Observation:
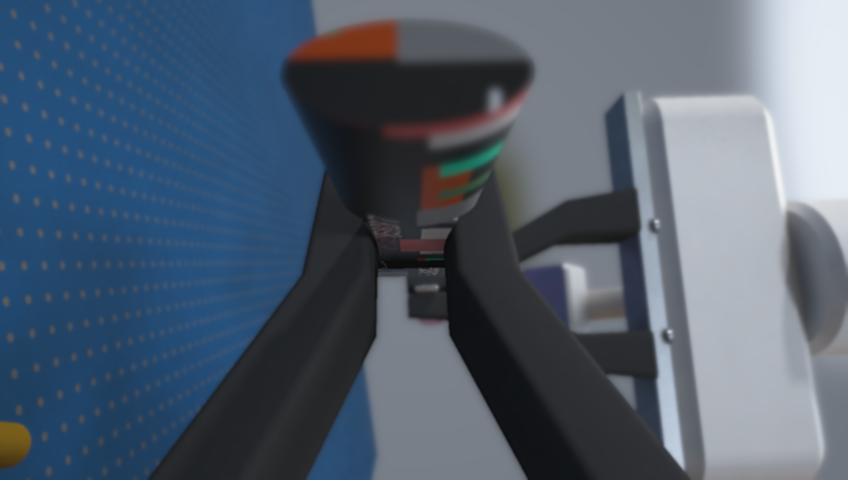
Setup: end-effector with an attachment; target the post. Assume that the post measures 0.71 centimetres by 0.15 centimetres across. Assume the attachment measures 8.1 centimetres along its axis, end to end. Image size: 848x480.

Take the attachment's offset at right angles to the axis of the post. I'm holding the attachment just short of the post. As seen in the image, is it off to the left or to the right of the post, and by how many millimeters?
To the left, 1.2 mm
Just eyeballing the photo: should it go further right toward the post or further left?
It should go further right.
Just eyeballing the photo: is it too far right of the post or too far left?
It's too far left.
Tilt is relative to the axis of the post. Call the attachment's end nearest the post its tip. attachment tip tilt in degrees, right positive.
-2
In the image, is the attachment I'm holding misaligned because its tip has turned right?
No
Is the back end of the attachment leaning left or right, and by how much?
Right, 2°
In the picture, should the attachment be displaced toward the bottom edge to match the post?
No
